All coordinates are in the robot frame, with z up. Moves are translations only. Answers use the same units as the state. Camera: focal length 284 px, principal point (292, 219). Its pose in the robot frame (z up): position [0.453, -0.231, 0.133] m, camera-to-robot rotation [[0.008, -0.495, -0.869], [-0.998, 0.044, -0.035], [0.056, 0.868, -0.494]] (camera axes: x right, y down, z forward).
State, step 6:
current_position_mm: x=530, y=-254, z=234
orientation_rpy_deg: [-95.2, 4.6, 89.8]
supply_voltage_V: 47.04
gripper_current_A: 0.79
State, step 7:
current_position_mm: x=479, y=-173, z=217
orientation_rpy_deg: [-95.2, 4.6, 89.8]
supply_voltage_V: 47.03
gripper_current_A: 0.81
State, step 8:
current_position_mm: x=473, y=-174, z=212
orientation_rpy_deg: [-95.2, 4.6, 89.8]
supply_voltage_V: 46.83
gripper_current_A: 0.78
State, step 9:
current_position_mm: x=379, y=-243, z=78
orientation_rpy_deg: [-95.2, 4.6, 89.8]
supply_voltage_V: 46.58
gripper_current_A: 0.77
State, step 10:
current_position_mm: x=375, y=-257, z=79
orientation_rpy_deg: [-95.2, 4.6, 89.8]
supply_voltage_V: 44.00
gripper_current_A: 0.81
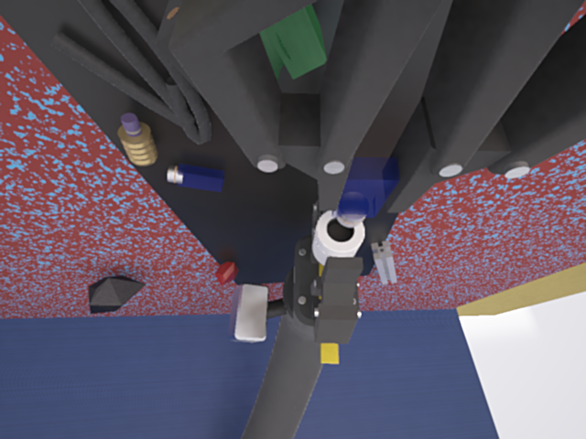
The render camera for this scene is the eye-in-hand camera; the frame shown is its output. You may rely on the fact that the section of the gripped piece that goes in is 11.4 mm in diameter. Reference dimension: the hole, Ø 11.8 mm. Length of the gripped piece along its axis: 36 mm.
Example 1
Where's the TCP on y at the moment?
-257 mm
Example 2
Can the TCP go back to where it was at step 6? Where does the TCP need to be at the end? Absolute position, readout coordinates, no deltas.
x=530, y=-254, z=234
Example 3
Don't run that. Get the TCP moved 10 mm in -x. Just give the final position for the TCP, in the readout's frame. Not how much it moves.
x=365, y=-257, z=79
